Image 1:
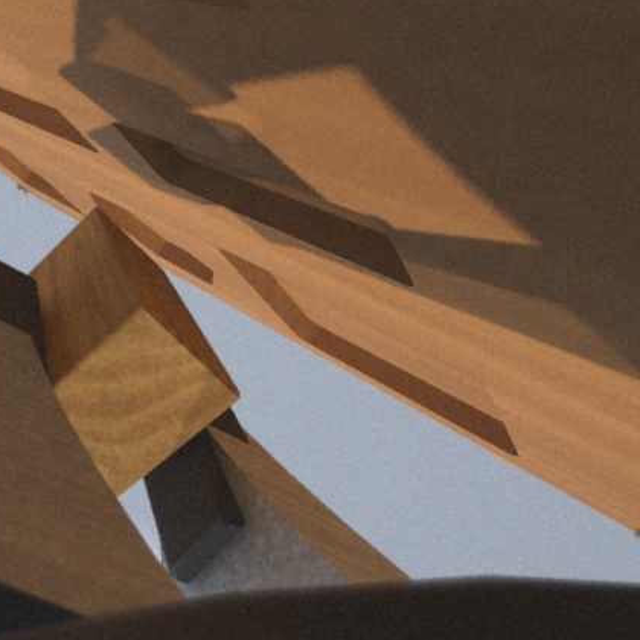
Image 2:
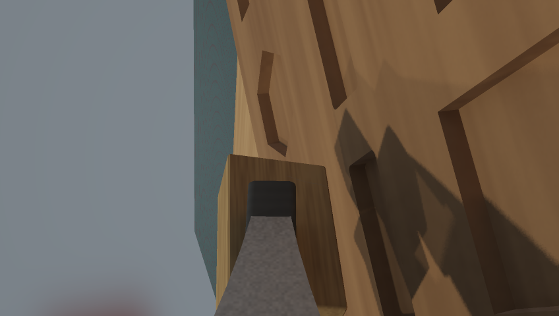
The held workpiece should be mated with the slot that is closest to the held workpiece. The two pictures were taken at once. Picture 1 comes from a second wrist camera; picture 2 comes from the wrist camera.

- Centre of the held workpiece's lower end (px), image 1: (156,283)
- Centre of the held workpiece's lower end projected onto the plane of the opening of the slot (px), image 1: (233,177)
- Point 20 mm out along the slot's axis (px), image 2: (293,257)
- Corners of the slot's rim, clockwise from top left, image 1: (108,120), (380,220), (416,290), (163,181)
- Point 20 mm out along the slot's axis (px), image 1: (143,337)
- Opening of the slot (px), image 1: (247,196)
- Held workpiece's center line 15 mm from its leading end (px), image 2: (253,243)
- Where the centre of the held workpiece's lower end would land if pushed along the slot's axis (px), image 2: (388,238)
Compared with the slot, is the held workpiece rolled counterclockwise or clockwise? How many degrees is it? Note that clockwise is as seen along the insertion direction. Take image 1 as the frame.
Counterclockwise, 29.8°
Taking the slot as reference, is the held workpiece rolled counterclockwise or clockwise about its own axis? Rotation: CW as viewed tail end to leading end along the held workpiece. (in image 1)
Counterclockwise
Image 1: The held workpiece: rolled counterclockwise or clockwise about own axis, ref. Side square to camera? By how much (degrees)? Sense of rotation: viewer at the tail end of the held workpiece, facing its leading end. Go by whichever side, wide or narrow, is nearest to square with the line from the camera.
Clockwise, 22.2°
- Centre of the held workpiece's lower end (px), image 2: (326,250)
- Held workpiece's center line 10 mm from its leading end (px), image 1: (92,342)
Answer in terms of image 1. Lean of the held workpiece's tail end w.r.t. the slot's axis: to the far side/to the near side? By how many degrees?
Far side, 11.0°
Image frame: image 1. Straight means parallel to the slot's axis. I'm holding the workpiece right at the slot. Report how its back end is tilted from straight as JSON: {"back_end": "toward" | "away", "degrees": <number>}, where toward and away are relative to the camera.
{"back_end": "away", "degrees": 11.0}
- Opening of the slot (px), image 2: (380,240)
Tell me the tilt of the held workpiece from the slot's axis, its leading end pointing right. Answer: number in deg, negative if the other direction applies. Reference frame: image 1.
11.6
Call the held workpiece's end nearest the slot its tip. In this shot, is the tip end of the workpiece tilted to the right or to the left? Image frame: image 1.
It's tilted to the right.
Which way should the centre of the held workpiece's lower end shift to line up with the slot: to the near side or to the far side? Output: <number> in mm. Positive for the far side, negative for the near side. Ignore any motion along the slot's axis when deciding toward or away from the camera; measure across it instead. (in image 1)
3.6
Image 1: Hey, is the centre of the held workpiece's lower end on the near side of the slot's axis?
Yes
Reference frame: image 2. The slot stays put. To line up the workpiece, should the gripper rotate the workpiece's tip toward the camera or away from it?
Rotate the tip 2.8° away from the camera.
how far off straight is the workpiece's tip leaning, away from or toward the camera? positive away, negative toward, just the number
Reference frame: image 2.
-2.8°
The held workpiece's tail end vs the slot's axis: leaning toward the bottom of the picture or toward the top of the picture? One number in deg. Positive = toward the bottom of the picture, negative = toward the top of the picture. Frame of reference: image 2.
-15.7
